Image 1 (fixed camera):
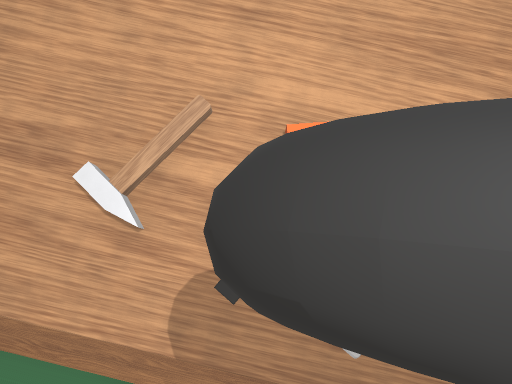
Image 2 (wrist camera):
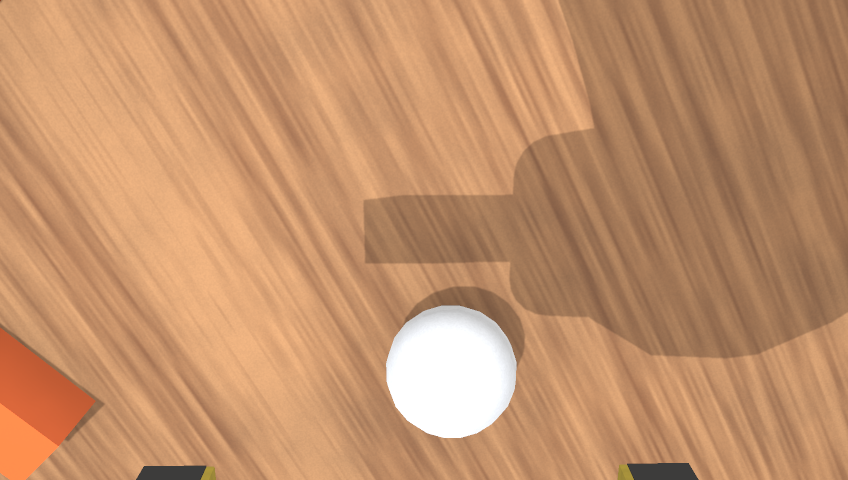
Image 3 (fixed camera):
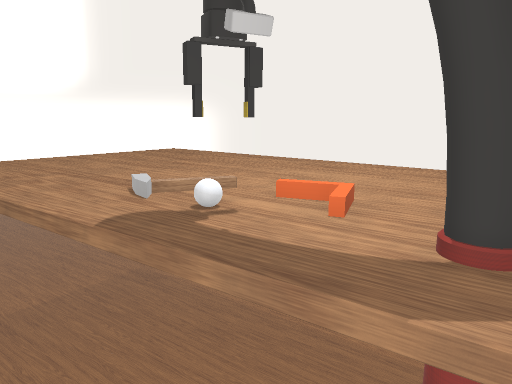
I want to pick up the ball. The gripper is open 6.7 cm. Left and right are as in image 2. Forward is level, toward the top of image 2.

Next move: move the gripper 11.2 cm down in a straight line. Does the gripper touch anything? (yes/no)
no
